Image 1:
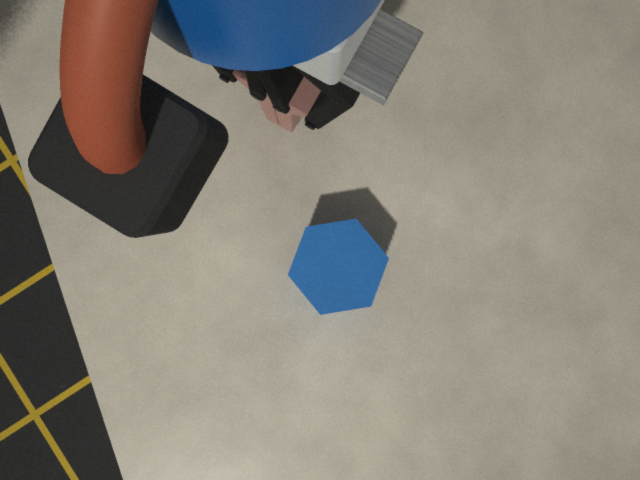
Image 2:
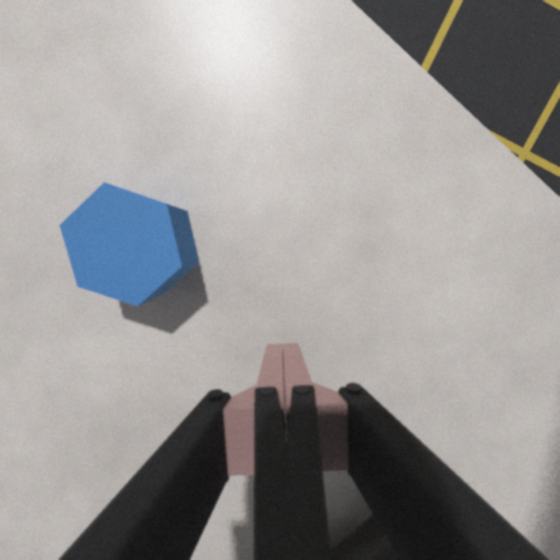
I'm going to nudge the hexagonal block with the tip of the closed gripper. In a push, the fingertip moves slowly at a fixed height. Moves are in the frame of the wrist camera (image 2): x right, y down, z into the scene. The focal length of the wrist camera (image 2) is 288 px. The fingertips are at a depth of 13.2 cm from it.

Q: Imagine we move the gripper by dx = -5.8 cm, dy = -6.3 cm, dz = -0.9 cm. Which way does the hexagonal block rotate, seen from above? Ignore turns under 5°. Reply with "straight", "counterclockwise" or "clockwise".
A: counterclockwise
